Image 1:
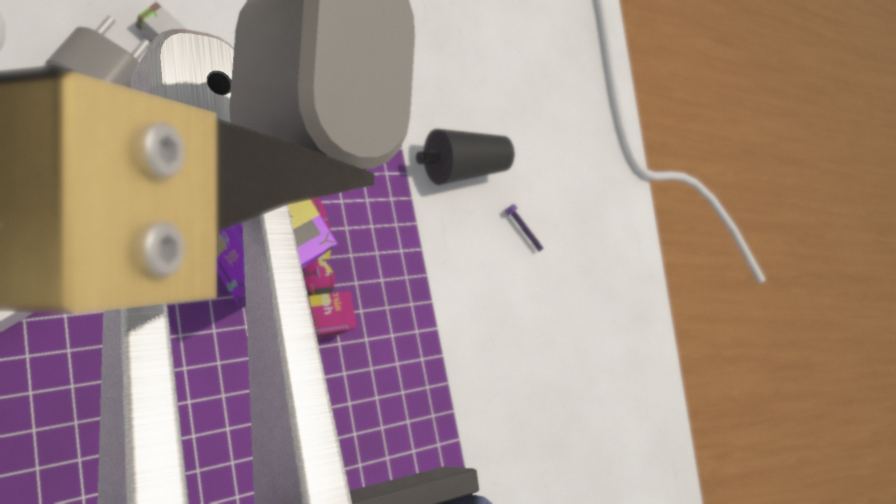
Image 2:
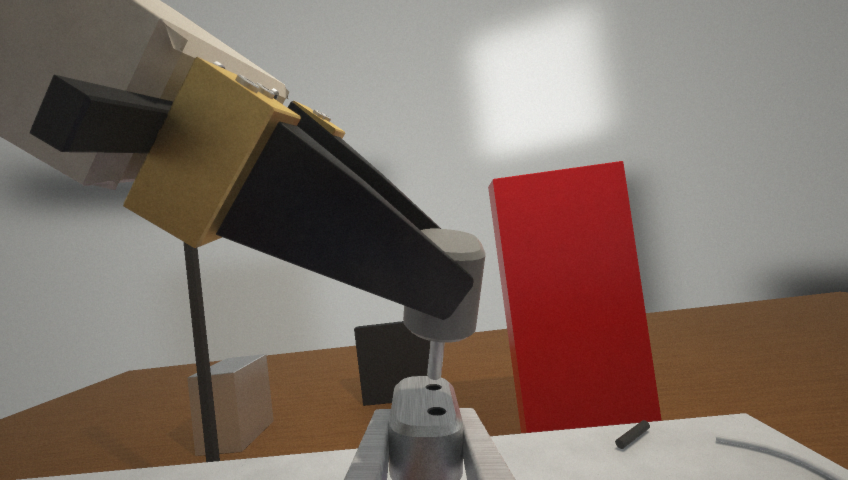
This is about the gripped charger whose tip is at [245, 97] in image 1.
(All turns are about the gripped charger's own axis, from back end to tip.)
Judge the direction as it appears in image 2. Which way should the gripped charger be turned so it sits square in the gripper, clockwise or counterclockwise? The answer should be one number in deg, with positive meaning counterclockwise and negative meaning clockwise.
+4
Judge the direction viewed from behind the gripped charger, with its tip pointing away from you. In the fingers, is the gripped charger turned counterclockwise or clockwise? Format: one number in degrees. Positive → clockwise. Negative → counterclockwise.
+4
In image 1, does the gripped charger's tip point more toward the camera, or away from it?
away
